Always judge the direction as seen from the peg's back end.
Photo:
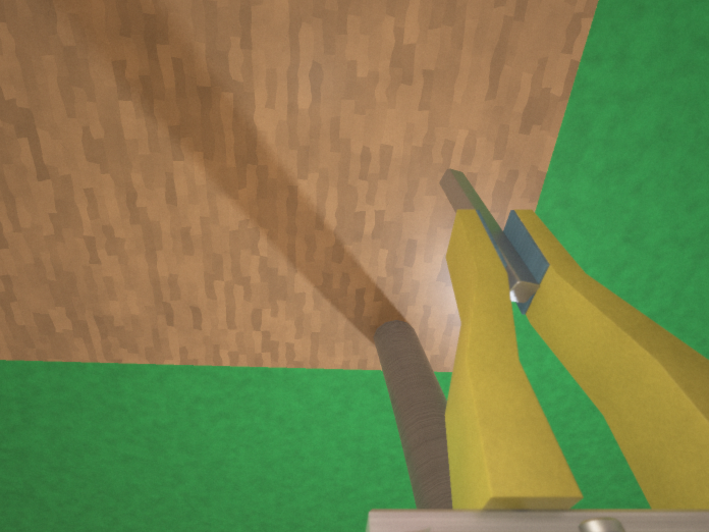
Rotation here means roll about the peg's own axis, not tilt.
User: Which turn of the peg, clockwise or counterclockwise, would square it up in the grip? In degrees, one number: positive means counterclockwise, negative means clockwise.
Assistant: 18.7
